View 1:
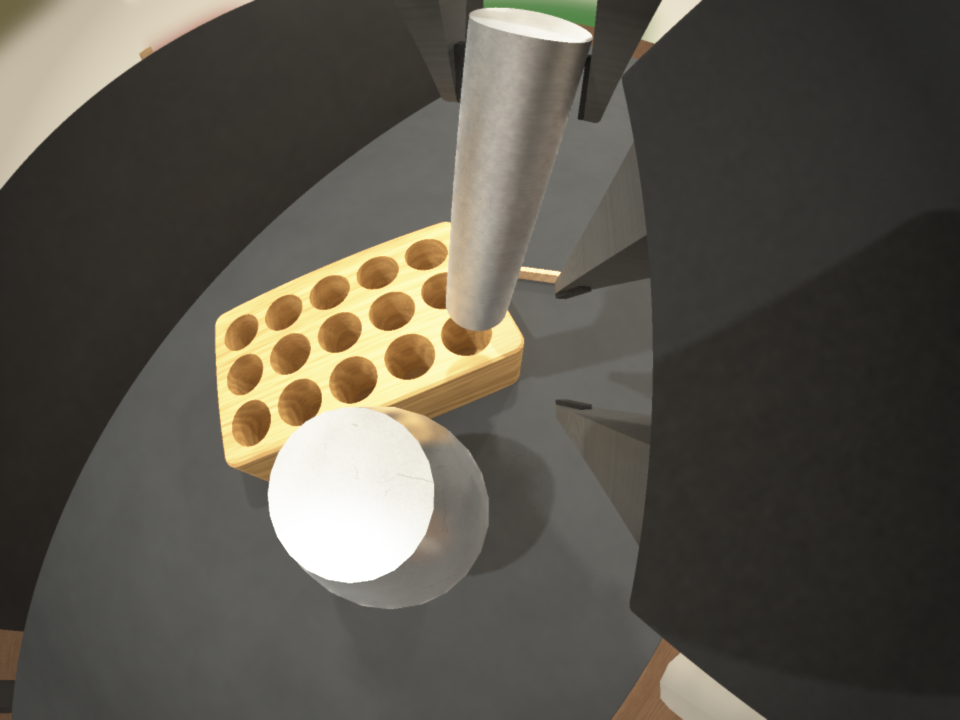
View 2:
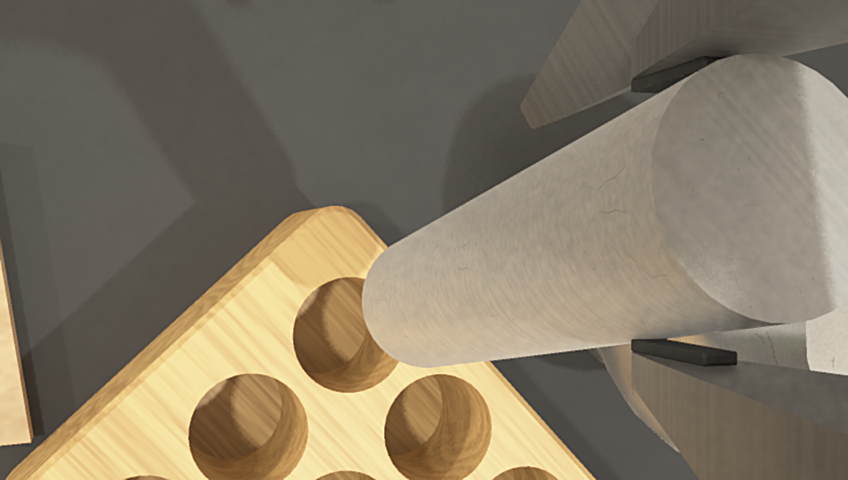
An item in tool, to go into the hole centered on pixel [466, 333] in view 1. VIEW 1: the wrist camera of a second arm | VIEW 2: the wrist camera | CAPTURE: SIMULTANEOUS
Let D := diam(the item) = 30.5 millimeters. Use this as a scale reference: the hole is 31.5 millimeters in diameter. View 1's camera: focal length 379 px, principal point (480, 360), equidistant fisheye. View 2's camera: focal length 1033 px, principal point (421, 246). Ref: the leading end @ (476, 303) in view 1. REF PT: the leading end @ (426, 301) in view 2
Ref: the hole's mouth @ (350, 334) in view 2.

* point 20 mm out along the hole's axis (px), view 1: (464, 314)

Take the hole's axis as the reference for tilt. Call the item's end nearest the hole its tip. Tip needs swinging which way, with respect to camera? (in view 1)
Toward the camera.
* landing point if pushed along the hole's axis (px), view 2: (377, 293)

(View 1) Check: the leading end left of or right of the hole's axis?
right

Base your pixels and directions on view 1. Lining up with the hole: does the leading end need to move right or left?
left

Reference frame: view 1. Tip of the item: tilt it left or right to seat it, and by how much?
Right by 8°

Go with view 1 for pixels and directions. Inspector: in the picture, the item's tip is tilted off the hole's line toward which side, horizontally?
Left
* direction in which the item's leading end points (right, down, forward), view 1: [-0.11, 0.41, 0.90]
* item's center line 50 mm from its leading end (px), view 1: (490, 233)
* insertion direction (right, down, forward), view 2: [-0.29, 0.00, 0.96]
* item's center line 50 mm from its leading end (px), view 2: (505, 275)

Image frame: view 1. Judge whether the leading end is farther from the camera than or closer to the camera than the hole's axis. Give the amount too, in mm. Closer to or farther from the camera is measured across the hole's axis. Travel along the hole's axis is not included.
closer, 11.6 mm

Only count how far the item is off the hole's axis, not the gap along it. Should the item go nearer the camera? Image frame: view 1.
No
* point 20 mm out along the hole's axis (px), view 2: (367, 341)
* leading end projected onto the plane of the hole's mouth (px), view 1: (479, 348)
